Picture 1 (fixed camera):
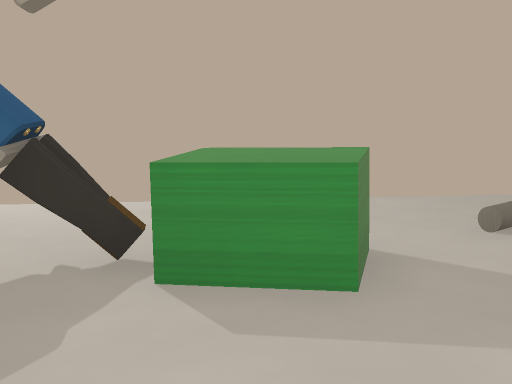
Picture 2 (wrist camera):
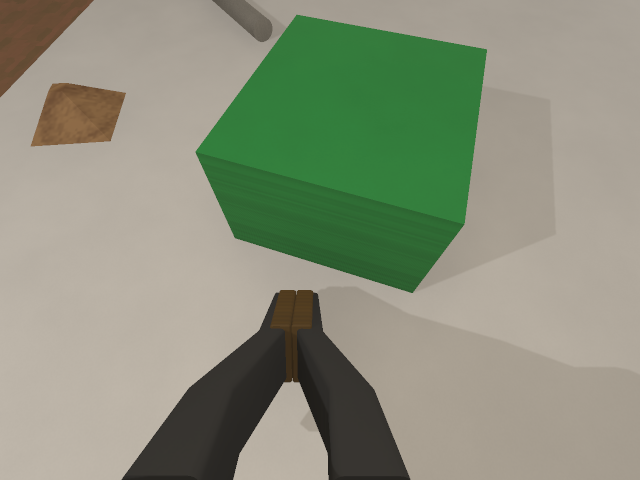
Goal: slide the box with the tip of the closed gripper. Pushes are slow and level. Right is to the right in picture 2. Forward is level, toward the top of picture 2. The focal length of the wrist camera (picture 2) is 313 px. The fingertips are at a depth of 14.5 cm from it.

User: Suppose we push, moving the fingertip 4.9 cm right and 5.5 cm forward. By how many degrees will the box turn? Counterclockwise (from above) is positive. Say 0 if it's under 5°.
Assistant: 27

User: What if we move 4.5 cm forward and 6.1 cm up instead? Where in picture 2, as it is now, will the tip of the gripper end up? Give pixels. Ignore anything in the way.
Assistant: (291, 146)

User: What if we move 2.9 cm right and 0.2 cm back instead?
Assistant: (358, 319)

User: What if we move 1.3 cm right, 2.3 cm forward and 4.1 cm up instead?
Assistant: (325, 227)

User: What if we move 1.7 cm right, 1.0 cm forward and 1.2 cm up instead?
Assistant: (334, 285)

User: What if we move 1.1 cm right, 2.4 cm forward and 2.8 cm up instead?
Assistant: (321, 240)

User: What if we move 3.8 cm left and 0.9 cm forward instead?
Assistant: (217, 296)
